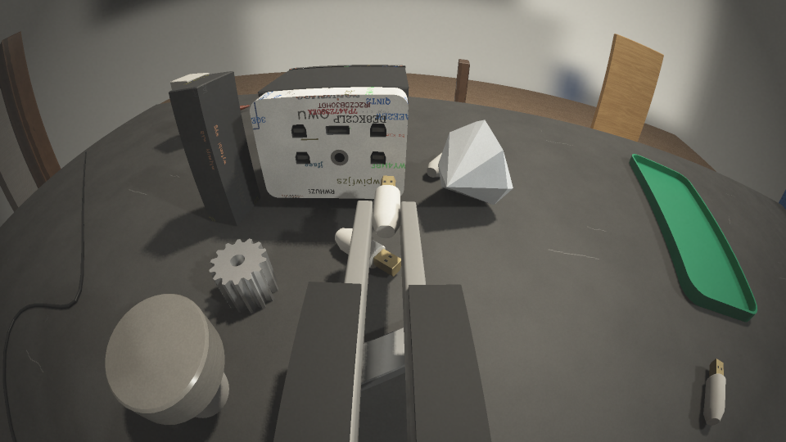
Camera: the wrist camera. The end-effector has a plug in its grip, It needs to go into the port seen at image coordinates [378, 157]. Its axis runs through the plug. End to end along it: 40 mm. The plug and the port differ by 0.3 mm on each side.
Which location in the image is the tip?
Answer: [388, 181]

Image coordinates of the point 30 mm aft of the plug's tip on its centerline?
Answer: [386, 217]

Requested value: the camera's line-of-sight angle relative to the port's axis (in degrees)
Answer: 28 degrees

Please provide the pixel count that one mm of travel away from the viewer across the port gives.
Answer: 1.6

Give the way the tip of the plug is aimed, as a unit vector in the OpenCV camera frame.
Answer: [0.02, -0.67, 0.75]

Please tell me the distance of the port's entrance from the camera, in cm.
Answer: 16.6 cm

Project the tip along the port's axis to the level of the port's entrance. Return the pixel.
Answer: [388, 172]

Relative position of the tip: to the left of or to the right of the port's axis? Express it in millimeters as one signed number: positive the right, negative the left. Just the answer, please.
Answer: 6

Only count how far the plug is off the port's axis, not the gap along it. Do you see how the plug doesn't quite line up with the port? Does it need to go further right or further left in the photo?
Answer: It needs to go further left.

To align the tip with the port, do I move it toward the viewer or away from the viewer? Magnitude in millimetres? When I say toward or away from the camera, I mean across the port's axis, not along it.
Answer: Toward, 9 mm

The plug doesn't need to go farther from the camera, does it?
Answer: No, it doesn't.
